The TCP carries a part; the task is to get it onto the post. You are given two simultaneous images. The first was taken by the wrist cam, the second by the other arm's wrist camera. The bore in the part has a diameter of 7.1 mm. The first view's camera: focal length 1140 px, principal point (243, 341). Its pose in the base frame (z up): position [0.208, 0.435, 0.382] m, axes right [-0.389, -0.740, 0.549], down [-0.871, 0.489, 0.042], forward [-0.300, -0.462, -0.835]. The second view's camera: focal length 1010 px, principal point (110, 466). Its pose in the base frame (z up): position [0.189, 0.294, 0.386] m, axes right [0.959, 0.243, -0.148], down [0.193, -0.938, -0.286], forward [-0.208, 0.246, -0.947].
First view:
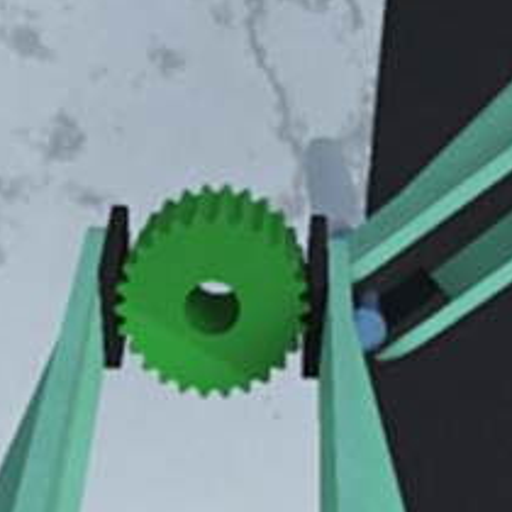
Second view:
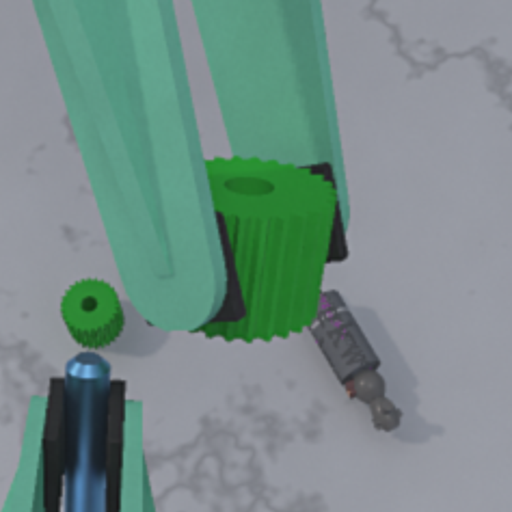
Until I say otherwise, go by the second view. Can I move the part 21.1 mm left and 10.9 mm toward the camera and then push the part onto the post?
Yes. It's already straight, so go ahead.
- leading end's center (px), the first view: (218, 268)
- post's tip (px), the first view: (363, 333)
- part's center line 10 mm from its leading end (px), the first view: (215, 289)
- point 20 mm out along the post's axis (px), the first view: (375, 383)
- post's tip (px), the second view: (88, 358)
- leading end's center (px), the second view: (235, 303)
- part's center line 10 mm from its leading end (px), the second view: (242, 241)
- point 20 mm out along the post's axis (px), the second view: (91, 228)
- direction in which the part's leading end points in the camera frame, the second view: [-0.03, 0.80, 0.59]
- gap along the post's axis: 4.9 mm
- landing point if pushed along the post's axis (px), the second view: (232, 332)
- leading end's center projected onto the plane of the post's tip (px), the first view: (220, 259)
